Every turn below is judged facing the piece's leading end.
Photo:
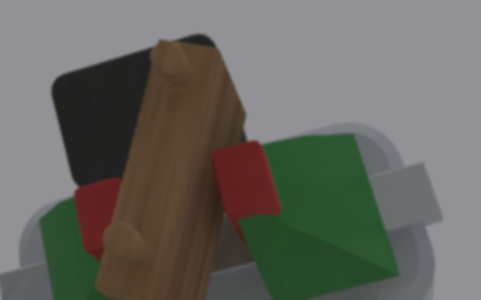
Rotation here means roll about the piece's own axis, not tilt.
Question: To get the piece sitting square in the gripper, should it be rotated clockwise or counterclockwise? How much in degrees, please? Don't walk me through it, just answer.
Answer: Counterclockwise, 27 deg
